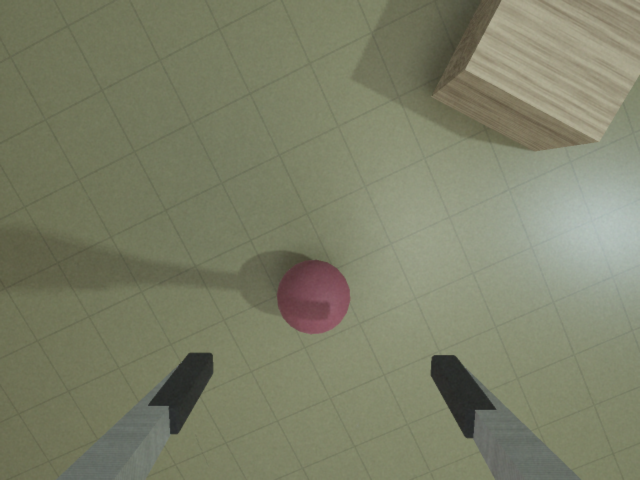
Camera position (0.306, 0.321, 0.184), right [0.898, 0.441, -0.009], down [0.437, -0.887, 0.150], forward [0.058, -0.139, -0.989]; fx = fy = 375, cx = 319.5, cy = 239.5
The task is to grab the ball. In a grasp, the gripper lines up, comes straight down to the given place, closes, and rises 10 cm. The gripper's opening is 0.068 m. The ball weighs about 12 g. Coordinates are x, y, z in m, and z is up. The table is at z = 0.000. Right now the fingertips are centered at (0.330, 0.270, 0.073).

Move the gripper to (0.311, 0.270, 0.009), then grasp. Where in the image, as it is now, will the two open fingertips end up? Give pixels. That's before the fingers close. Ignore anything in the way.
(215, 285) and (357, 286)

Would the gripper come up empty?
No

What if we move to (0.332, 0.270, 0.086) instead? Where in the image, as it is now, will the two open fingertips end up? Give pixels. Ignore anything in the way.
(206, 388) and (449, 390)

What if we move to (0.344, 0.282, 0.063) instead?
(273, 336) and (474, 338)

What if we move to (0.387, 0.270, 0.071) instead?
(374, 432) and (582, 435)
